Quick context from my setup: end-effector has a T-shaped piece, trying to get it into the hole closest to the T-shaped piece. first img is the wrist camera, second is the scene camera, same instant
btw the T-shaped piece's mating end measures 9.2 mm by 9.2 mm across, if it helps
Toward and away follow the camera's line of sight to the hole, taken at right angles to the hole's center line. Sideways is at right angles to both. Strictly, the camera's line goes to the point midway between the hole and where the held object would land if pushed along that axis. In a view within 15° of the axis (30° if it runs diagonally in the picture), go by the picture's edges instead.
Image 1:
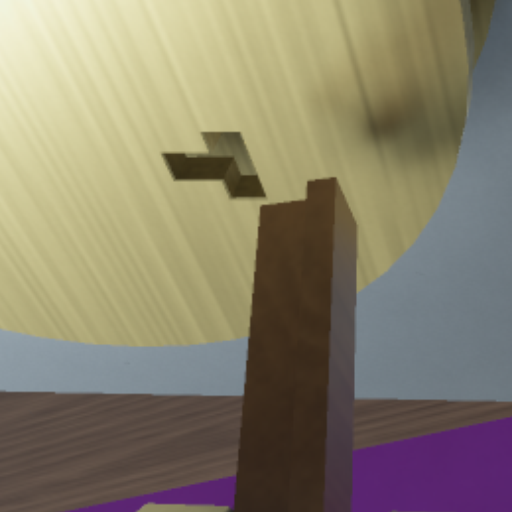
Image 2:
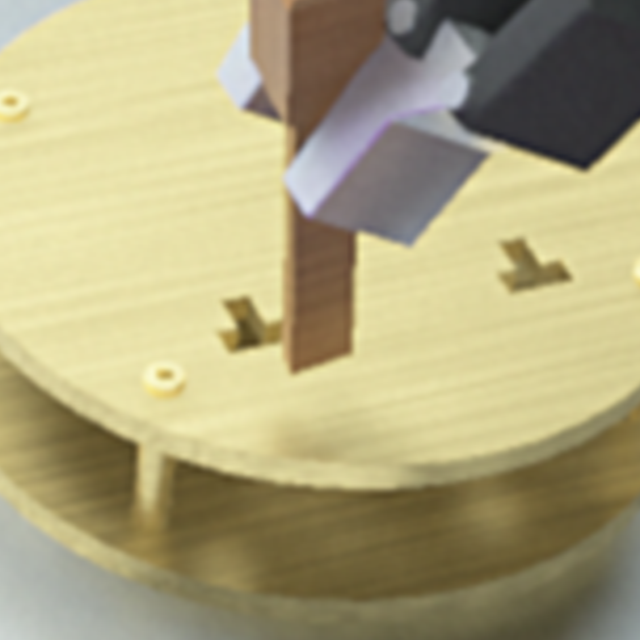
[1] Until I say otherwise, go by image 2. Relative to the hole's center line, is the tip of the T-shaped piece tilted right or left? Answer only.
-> Right
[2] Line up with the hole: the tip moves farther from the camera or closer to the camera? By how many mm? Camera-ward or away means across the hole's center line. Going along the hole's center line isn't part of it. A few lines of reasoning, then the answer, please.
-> Image 2: tip at (309, 339), hole at (250, 321)
Image 1: tip at (305, 207), hole at (210, 167)
Let g be the gap along the axis, d the offset away from image 2's camera, and s the offset to the right in image 2
s ≈ 8.3 mm
In image 2 it looks -1.4 mm out along the axis: 0.76 g + 0.65 d - 0.01 s = -1.4
In image 1 it looks 10.8 mm across the axis (right is positive): -0.99 d - 0.14 s = 10.8
Solving: g = 8.6 mm, d = -12.1 mm
Answer: 12.1 mm farther
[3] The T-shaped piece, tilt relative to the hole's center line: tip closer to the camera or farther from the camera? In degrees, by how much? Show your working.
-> If it were straight, the T-shaped piece would be seen about 49° from end-on
It's seen about 36° from end-on
Its rear end leans 49 - 36 = 13° closer to the camera, so its tip points farther from the camera
Answer: 13° farther
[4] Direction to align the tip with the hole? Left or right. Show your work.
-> Tip at (309, 339), hole at (250, 321)
Gap along the axis ≈ 8.6 mm
Pushed straight in, it lands at (302, 387)
Its miss has a component of 60.4 px right
Scale that way ≈ 7.27 px/mm
Offset = 60.4 / 7.27 = 8.3 mm
Answer: Left
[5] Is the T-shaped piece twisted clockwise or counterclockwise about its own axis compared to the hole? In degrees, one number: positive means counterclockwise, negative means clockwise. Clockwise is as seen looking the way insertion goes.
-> 0
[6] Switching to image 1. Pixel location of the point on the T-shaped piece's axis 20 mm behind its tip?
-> (296, 369)
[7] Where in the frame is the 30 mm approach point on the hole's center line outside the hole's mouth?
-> (111, 373)
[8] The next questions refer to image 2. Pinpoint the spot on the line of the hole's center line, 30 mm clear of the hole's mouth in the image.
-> (270, 151)
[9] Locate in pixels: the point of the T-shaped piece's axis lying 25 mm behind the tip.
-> (311, 225)
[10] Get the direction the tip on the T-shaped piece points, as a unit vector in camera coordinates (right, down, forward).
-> [-0.01, 0.71, 0.70]
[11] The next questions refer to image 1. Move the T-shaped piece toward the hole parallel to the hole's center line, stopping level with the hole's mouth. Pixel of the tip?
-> (325, 155)
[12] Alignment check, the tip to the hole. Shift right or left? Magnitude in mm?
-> 11.4 mm left
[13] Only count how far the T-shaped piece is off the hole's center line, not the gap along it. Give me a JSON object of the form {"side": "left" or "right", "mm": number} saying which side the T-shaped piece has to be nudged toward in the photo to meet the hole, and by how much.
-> {"side": "left", "mm": 11.4}
